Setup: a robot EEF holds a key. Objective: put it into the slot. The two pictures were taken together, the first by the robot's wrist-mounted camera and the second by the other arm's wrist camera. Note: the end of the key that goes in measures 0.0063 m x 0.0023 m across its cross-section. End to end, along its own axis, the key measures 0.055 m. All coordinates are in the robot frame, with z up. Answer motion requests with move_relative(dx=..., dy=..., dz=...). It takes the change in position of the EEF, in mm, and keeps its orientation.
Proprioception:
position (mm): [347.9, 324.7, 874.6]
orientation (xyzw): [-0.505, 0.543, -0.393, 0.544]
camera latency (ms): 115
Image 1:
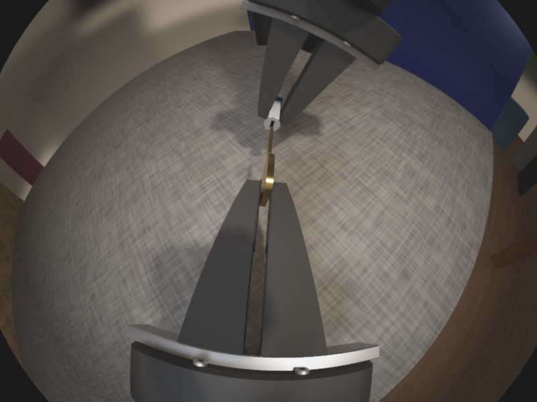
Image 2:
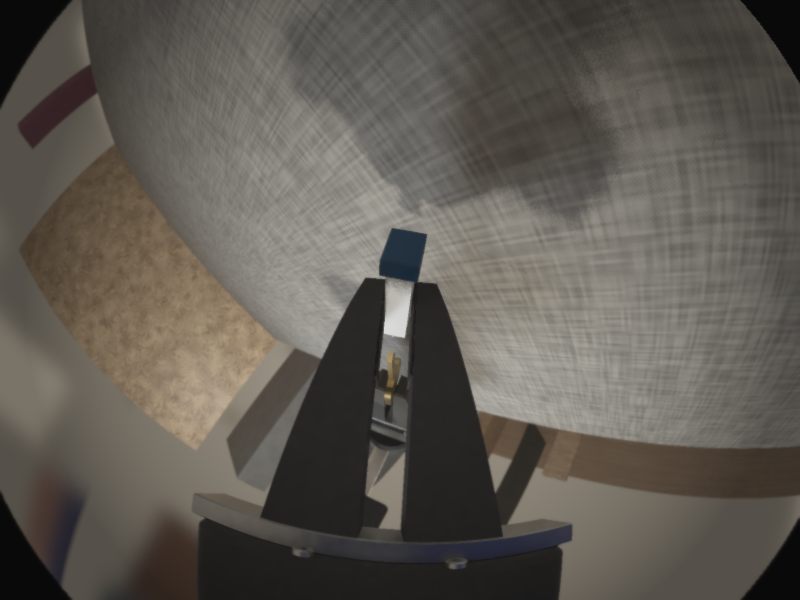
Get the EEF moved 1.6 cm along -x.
move_relative(dx=-16.0, dy=0.0, dz=0.0)
